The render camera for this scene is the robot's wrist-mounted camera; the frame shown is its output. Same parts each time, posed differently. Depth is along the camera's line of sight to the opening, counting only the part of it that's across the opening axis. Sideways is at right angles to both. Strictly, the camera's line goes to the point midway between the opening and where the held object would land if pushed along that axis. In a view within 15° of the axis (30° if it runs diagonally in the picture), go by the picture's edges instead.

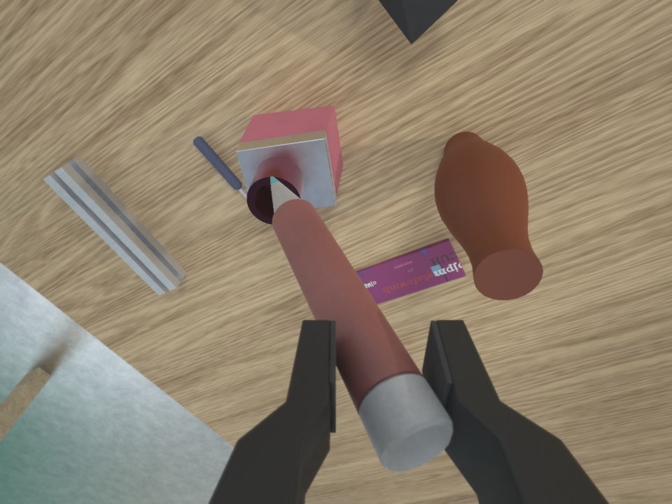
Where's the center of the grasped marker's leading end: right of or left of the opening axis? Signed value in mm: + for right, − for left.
-4
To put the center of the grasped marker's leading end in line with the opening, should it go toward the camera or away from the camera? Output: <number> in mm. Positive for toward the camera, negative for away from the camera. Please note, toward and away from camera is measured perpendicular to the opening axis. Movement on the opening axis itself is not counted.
-12
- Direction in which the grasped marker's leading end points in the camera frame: [-0.35, -0.56, 0.75]

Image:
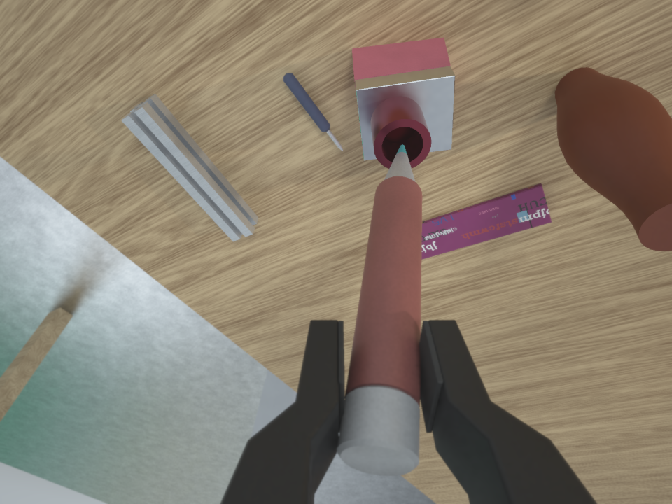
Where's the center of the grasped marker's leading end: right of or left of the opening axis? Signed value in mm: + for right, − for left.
0
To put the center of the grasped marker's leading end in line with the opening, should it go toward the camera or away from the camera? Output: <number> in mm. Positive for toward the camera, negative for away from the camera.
0
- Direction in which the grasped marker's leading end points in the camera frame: [0.15, -0.68, 0.72]

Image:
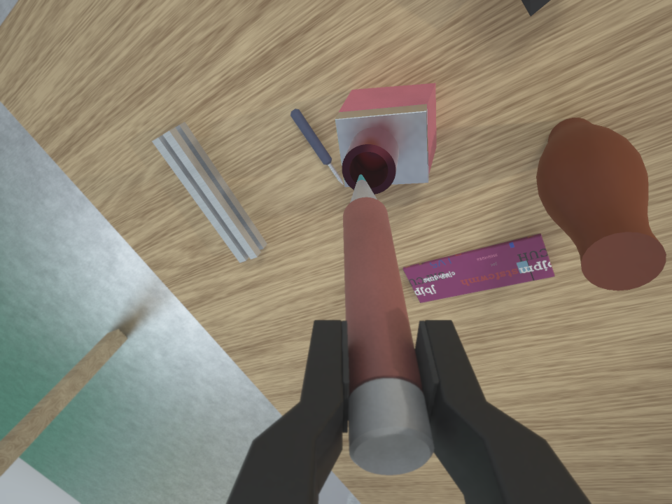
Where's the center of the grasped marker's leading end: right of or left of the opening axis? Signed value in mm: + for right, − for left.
-3
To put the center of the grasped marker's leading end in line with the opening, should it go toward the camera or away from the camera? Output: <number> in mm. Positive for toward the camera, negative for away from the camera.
+3
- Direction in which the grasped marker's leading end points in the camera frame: [0.00, -0.58, 0.82]

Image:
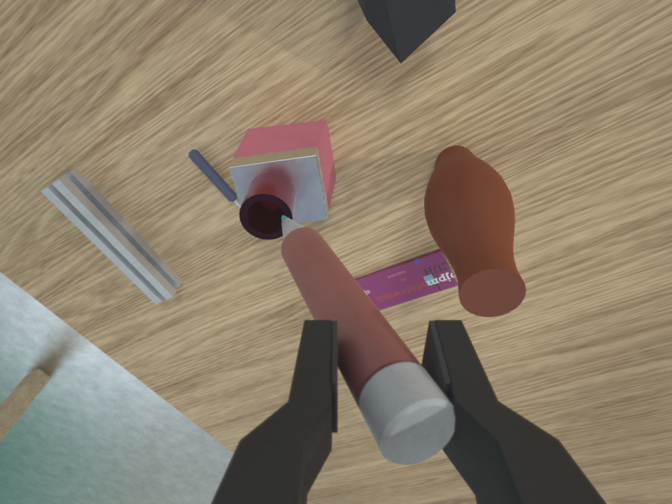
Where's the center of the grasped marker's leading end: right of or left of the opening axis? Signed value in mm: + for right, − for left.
+8
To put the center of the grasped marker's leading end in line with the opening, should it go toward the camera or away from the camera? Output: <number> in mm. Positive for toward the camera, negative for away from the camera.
-3
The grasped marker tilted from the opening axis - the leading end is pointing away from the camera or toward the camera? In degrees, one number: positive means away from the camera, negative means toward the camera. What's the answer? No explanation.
+15
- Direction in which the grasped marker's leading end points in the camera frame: [-0.32, -0.40, 0.86]

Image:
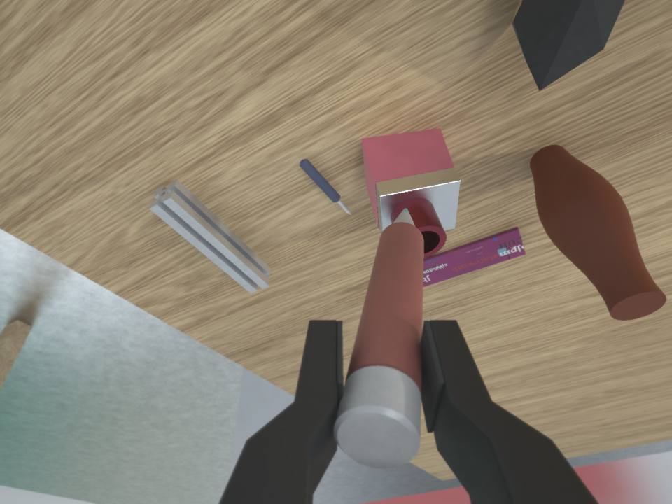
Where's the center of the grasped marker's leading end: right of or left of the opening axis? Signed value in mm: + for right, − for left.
-2
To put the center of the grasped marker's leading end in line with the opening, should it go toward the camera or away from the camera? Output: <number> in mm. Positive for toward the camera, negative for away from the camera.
-33
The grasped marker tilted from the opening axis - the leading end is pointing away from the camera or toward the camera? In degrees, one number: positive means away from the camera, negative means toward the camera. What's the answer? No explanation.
+27
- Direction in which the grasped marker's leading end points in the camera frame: [0.19, -0.44, 0.88]

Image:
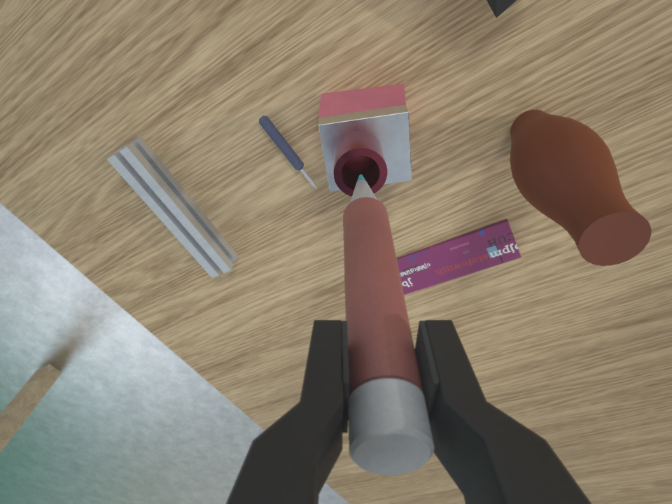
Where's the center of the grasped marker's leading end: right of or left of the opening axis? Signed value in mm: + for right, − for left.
0
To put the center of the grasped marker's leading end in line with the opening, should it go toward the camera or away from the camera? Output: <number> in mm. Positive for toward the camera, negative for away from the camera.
0
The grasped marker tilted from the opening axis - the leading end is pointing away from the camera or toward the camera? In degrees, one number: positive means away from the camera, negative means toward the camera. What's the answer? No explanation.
0
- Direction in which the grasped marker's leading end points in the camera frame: [0.00, -0.58, 0.82]

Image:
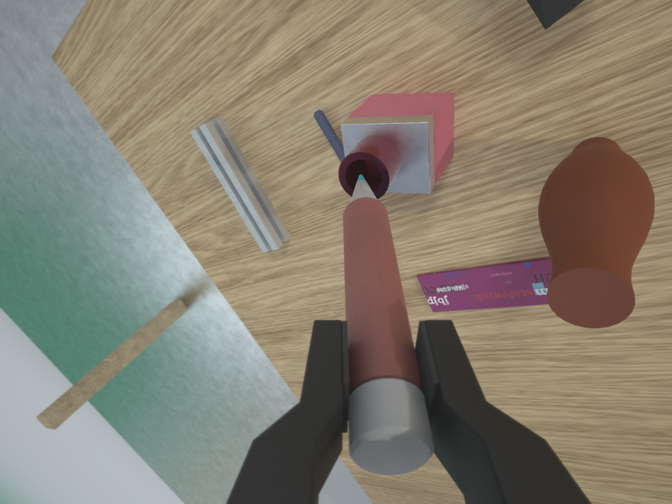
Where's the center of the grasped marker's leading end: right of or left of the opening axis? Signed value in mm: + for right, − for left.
-1
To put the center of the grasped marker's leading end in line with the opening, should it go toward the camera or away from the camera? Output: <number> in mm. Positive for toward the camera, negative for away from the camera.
-2
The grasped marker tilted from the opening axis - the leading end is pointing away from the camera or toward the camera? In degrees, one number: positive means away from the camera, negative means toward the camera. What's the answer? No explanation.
+12
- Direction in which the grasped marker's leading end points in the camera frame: [0.00, -0.58, 0.82]

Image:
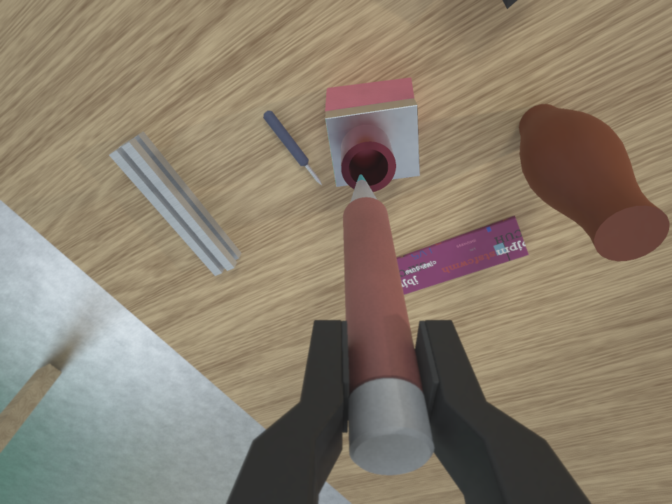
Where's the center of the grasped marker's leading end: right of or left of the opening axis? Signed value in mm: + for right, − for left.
-4
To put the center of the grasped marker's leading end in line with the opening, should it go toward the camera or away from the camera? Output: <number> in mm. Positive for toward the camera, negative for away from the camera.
+3
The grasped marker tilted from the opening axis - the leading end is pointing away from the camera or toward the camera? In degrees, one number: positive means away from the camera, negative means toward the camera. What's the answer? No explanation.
0
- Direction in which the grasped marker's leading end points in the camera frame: [0.00, -0.58, 0.82]
